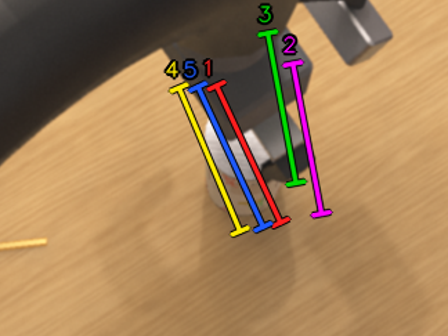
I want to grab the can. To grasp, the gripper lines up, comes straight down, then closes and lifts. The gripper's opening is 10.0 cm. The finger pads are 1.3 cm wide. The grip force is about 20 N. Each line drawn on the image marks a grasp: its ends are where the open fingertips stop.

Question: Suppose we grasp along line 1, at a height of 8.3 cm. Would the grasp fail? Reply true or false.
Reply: false
